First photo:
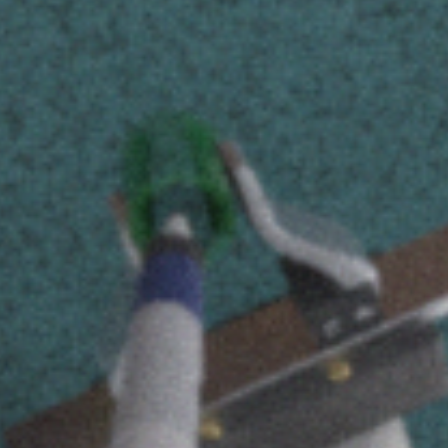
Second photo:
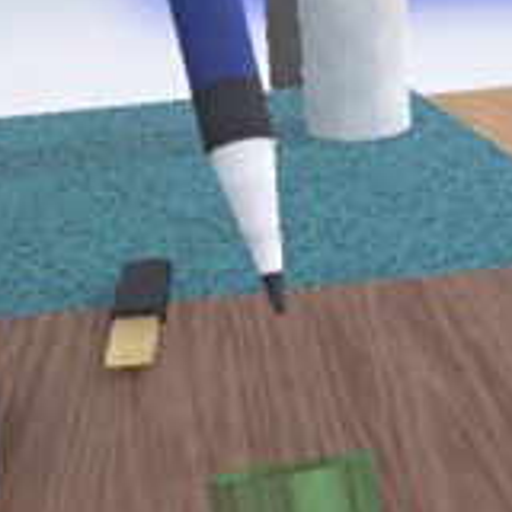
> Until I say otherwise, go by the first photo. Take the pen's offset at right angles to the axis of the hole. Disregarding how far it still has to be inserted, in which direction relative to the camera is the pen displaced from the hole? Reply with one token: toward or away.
toward
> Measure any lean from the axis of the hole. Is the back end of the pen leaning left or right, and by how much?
Left, 5°
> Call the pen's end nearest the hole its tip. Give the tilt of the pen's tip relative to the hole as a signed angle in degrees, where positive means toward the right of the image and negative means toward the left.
+5°
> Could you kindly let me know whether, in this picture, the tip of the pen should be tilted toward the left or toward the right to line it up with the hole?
The tip should be tilted toward the left.
